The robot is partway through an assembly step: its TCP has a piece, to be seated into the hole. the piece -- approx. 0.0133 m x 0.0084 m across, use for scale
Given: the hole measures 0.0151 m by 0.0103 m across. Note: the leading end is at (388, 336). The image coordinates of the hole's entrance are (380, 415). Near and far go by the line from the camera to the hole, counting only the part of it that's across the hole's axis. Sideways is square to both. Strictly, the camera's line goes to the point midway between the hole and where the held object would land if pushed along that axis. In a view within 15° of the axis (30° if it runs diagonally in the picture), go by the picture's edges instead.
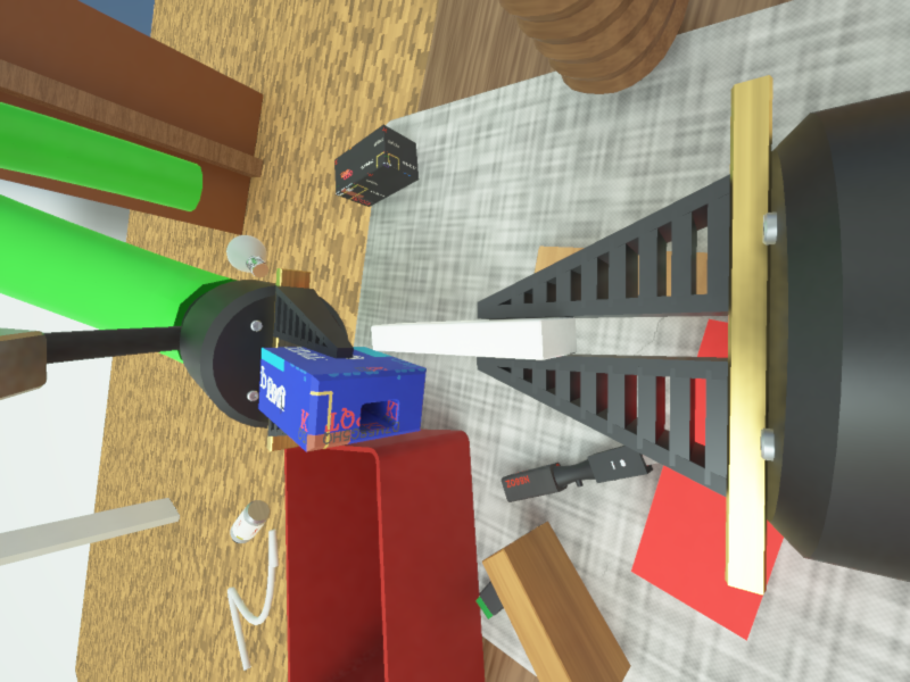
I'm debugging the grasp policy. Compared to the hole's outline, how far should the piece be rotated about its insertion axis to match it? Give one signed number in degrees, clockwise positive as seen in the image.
6°
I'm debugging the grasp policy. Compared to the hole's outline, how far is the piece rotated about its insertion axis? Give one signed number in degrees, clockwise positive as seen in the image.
-6°
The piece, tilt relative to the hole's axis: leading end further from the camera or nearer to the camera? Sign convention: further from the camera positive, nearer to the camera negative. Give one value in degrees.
5
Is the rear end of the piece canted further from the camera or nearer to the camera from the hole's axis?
Nearer
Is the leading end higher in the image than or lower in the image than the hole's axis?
Higher
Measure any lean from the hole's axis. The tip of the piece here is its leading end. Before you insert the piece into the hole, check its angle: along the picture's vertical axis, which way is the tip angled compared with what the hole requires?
Down
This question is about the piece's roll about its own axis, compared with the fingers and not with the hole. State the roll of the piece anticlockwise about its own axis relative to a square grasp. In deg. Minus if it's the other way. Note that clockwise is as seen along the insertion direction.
5
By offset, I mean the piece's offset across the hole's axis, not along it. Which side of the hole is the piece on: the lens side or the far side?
the lens side
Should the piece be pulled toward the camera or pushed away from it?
pushed
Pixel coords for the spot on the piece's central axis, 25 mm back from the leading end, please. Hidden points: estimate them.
(432, 336)
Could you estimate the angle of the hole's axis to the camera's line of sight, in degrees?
37
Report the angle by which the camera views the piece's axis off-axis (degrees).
32
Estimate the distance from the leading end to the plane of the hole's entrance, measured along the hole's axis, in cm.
0.11
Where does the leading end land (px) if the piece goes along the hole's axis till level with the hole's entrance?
(386, 335)
